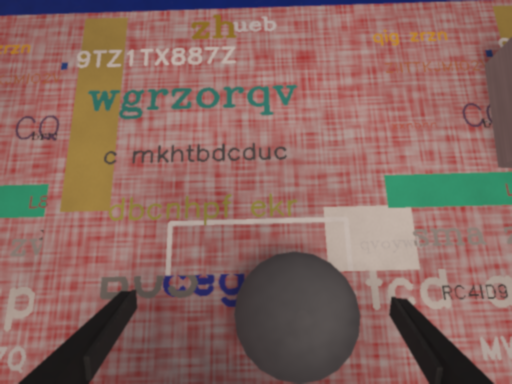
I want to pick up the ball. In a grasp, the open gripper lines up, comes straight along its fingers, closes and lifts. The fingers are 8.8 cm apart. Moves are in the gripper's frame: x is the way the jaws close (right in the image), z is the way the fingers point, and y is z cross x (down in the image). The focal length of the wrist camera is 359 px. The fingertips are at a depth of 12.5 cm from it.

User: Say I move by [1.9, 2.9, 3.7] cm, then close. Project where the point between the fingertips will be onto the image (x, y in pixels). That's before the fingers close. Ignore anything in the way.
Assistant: [301, 315]

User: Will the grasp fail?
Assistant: No.
